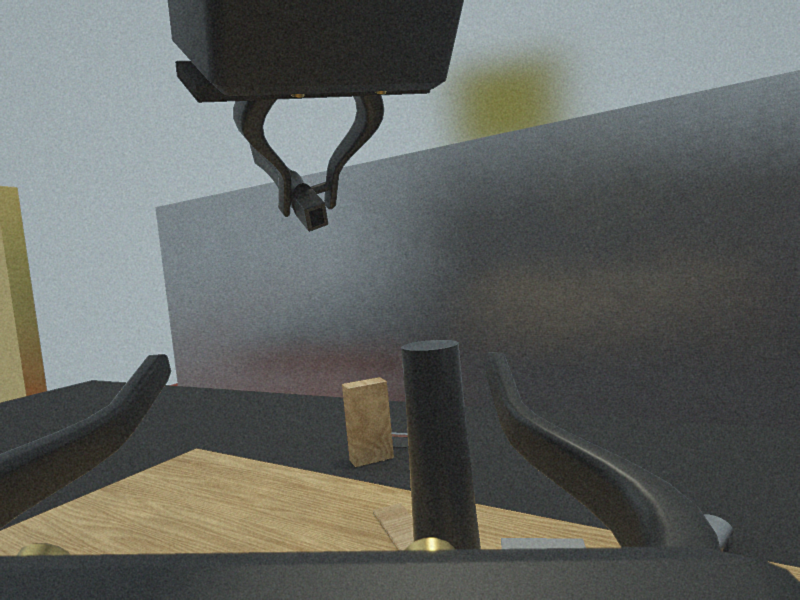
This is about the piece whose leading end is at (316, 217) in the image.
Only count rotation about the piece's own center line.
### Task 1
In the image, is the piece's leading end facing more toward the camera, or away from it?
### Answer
Toward
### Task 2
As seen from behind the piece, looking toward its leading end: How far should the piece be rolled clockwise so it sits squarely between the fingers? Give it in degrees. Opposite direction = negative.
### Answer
-12
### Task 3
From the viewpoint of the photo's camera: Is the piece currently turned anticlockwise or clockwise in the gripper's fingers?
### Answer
Anticlockwise
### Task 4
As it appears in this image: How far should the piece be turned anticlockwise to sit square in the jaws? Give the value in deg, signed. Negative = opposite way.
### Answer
-12
